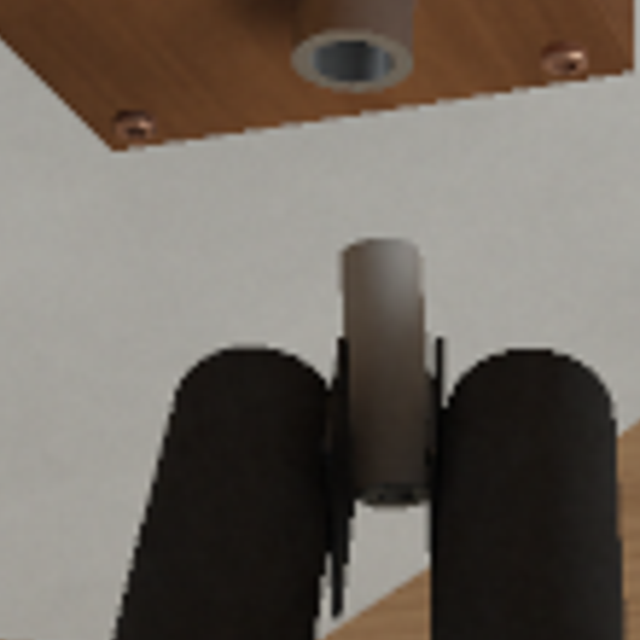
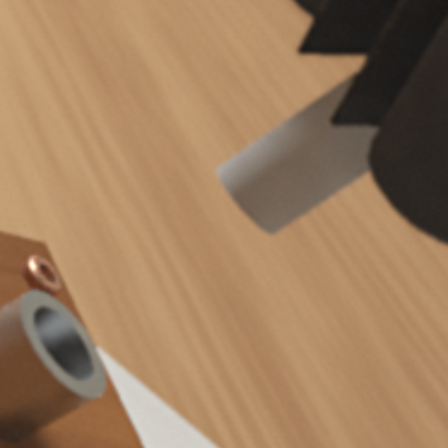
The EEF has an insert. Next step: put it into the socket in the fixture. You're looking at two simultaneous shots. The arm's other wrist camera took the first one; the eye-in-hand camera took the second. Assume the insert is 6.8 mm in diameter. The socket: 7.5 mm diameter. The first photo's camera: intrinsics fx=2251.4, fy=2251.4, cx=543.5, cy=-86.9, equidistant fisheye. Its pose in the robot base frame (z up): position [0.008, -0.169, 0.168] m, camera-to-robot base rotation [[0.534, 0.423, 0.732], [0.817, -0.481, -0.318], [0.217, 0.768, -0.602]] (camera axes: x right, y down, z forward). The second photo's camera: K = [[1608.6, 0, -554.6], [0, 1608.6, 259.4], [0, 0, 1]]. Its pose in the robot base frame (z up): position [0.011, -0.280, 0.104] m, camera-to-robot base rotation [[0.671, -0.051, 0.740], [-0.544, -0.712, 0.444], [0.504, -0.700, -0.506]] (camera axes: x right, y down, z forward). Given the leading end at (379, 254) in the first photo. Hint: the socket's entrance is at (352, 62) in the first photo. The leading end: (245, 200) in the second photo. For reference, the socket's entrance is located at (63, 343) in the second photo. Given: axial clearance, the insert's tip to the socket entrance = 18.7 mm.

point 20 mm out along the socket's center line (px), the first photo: (342, 266)
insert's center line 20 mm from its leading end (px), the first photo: (395, 478)
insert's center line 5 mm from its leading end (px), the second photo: (301, 163)
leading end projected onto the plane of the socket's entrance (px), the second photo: (57, 316)
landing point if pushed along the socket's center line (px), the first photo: (387, 63)
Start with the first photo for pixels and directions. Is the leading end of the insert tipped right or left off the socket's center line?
left
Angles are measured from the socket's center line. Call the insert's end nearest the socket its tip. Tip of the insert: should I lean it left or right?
Right.
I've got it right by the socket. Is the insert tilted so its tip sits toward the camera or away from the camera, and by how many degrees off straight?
Tip toward the camera, 2°
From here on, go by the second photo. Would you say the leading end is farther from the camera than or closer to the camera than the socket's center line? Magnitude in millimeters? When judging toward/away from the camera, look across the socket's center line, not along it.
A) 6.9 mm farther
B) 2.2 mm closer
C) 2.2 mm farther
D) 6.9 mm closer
C
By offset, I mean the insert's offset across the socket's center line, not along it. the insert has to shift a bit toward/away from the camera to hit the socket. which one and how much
toward, 2.2 mm
